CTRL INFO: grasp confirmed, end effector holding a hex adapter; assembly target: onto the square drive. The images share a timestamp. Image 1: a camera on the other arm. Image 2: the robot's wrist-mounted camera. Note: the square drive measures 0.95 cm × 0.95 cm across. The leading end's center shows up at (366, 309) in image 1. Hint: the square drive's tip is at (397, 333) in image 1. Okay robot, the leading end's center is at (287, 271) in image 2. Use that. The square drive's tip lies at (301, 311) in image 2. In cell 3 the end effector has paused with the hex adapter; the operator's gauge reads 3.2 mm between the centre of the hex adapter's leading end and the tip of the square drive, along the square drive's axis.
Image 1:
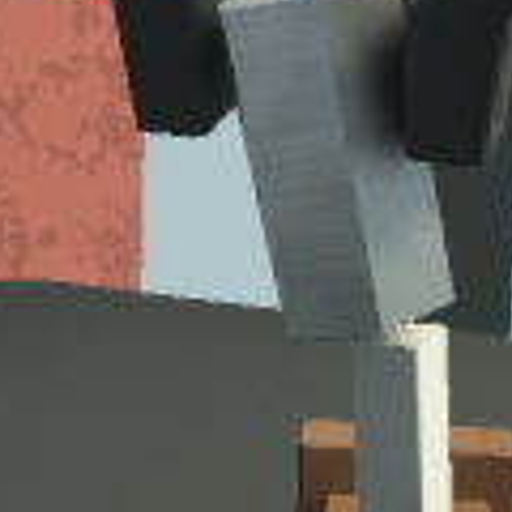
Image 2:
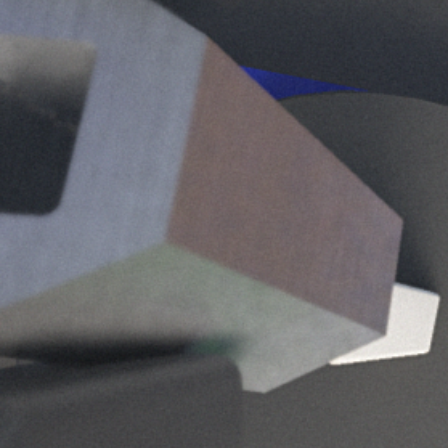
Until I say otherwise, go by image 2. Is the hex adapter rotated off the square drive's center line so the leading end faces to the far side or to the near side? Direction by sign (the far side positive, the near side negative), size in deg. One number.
-5
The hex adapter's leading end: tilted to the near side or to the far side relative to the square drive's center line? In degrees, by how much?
5° to the near side
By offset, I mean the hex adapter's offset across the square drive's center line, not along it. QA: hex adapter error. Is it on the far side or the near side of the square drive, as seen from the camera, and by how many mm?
Far side, 1.1 mm
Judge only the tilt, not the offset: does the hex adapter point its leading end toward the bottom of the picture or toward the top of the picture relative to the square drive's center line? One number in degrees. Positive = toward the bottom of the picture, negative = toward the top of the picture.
+7
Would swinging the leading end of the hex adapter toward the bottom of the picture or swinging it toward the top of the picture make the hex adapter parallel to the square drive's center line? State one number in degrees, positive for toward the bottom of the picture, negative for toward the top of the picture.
-7
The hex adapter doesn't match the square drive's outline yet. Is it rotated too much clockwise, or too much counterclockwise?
It's rotated too much counterclockwise.
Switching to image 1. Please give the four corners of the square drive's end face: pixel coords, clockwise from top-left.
(347, 341), (379, 320), (447, 325), (417, 347)
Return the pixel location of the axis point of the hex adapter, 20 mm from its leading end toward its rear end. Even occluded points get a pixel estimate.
(335, 154)
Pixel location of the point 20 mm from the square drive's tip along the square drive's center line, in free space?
(391, 175)
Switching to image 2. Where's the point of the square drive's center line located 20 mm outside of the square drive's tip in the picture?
(217, 304)
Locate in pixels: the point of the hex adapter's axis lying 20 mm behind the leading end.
(178, 218)
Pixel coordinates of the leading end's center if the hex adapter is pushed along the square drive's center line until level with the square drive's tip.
(298, 273)
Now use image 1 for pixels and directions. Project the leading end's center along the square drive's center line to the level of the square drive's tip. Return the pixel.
(367, 333)
